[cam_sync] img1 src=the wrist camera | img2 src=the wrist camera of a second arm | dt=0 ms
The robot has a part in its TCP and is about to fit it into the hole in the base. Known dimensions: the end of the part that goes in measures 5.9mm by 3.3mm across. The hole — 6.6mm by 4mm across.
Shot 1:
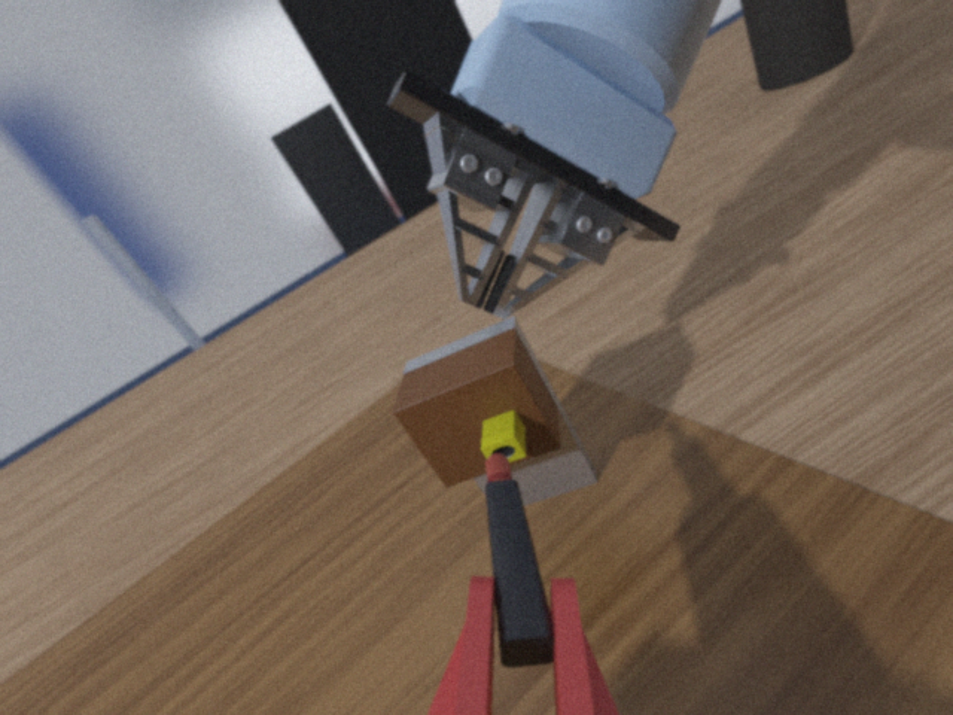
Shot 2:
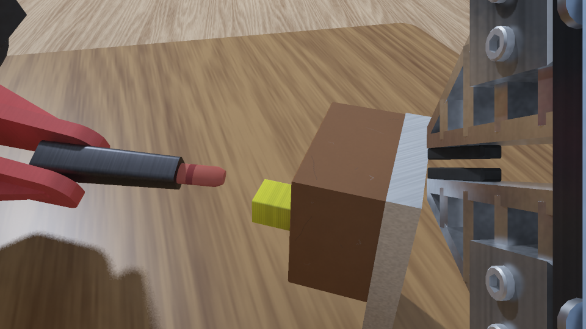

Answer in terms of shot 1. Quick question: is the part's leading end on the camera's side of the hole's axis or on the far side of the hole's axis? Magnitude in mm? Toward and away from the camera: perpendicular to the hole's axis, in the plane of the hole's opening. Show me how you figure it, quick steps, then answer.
Shot 1: leading end at (496, 457), hole at (503, 452)
Shot 2: leading end at (224, 177), hole at (258, 200)
Let g be the gap along the axis, d the offset away from shot 1's camera, and s the offset to the right in shot 1
s ≈ -1.8 mm
In shot 1 it looks 1.2 mm out along the axis: 0.65 g + 0.76 d + 0.01 s = 1.2
In shot 2 it looks 10.2 mm out along the axis: 0.96 g - 0.26 d + 0.1 s = 10.2
Solving: g = 9.1 mm, d = -6.2 mm
Answer: camera's side, 6.2 mm
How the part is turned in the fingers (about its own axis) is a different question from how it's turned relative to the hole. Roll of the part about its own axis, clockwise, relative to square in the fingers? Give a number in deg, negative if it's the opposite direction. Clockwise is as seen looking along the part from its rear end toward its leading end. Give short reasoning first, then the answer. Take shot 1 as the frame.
Across its leading end, its midline runs from (488, 457) to (504, 456)
Square in the fingers, that would run from (488, 457) to (504, 456)
So it's rolled about 0°
Answer: 0
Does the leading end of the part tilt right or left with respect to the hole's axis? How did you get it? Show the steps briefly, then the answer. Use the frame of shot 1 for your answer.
Leading end at (496, 457)
50 mm back along its center line: (527, 641)
If it were straight, that would be at (488, 647)
The difference has a component of 38.8 px right
At about 5.71 px/mm, that's 38.8 / 5.71 = 6.8 mm
Its rear end leans asin(6.8 / 50) = 8° that way, so its leading end points left
Answer: left
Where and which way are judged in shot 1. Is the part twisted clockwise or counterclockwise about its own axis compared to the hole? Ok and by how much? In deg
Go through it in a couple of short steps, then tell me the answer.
Across its leading end, its midline runs from (488, 457) to (504, 456)
Matched to the hole, that would run from (489, 460) to (503, 454)
So it's rolled about 24° clockwise
Answer: clockwise, 24°
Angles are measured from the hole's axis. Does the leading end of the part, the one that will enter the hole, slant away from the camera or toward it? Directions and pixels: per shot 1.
away
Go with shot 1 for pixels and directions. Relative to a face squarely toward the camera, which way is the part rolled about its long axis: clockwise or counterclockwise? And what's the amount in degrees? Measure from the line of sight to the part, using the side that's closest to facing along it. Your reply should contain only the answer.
clockwise, 6°
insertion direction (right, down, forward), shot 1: [0.06, -0.51, 0.86]
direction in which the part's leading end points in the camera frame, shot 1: [-0.08, -0.48, 0.87]
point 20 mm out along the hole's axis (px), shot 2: (191, 185)
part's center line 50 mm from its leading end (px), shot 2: (48, 160)
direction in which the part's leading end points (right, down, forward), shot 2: [0.99, 0.09, -0.13]
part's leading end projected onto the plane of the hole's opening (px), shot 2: (256, 184)
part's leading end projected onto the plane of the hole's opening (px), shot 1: (497, 434)
